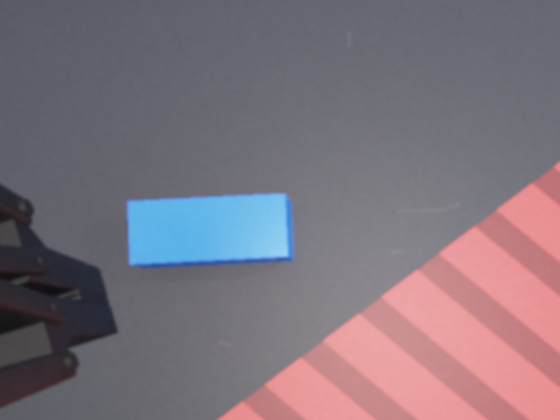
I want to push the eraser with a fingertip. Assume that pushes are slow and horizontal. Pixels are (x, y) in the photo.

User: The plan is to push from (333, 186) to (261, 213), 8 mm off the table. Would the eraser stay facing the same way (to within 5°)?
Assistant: Yes
